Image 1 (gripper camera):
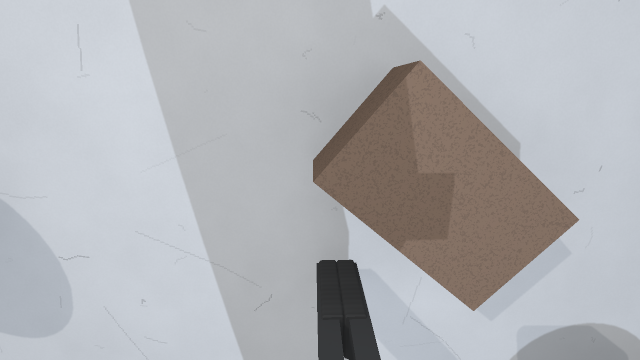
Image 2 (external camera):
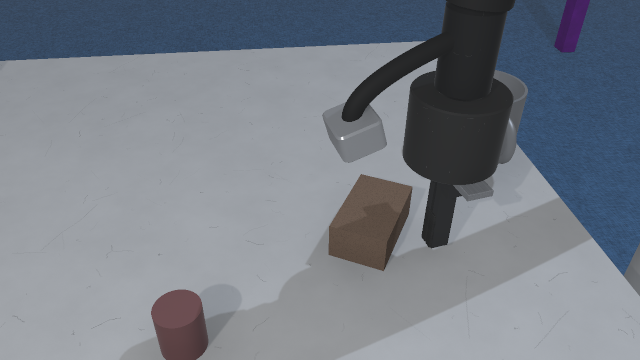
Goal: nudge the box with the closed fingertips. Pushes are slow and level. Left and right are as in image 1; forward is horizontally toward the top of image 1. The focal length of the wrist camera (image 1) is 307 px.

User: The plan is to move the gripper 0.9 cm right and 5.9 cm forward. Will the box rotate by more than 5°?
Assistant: Yes

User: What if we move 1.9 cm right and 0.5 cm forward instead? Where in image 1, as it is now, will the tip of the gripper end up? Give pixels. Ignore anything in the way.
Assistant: (378, 267)

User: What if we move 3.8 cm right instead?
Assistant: (418, 276)
